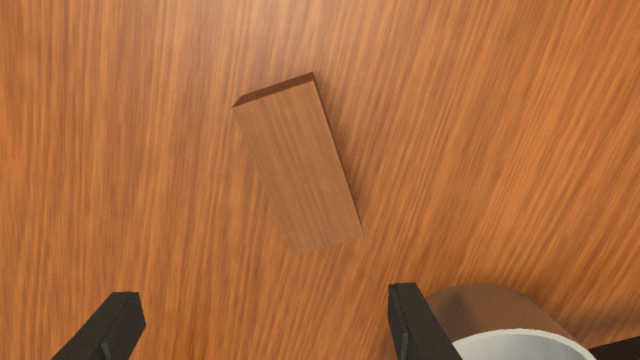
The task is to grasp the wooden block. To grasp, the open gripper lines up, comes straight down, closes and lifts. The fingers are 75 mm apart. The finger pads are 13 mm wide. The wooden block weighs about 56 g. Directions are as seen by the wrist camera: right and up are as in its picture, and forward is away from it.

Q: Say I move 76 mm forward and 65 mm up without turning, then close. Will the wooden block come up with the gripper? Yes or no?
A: Yes

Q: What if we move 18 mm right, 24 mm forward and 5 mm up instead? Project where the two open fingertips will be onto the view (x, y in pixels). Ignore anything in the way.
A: [221, 275] and [427, 268]

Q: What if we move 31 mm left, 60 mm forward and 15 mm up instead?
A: [130, 234] and [296, 229]

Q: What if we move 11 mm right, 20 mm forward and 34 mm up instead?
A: [198, 194] and [410, 188]
